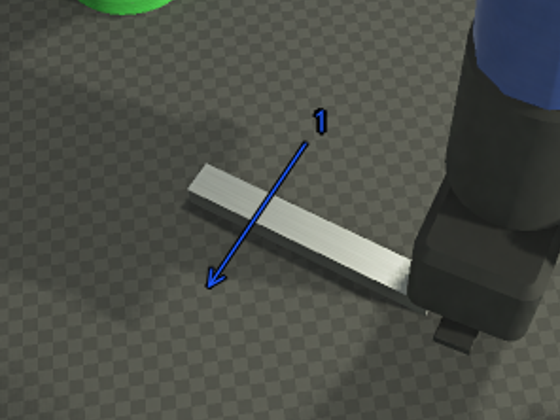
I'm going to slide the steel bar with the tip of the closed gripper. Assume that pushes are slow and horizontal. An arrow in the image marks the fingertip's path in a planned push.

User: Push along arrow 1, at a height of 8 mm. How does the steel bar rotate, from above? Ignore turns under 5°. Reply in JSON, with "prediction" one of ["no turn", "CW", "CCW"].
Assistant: {"prediction": "CCW"}
